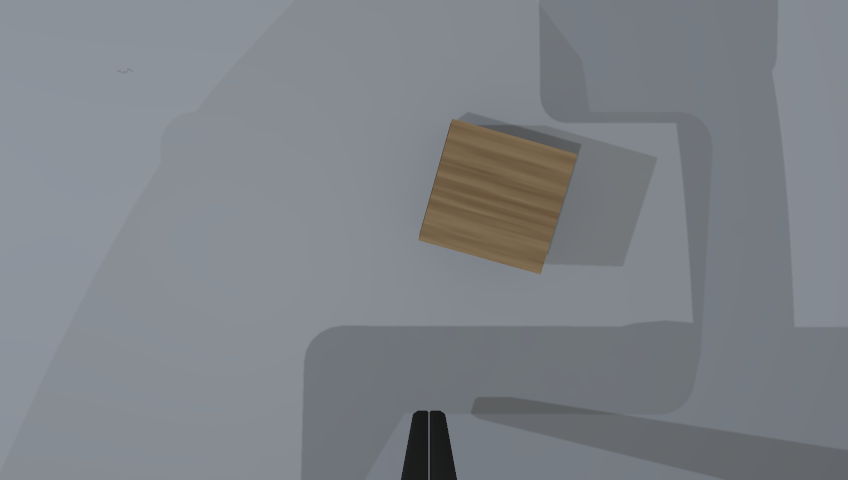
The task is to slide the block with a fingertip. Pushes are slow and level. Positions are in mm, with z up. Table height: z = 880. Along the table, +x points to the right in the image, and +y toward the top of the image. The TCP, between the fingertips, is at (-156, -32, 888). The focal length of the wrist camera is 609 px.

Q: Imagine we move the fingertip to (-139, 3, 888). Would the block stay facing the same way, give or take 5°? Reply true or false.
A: false
